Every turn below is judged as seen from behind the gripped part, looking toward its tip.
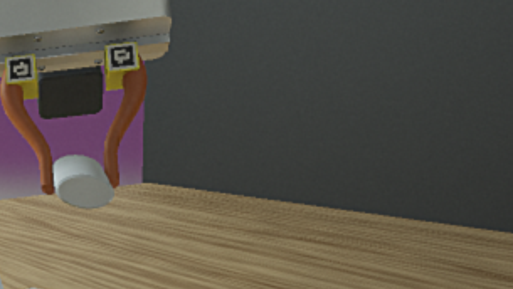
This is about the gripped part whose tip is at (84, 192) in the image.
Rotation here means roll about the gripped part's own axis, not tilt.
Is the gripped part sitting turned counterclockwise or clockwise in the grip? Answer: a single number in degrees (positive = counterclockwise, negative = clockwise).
12
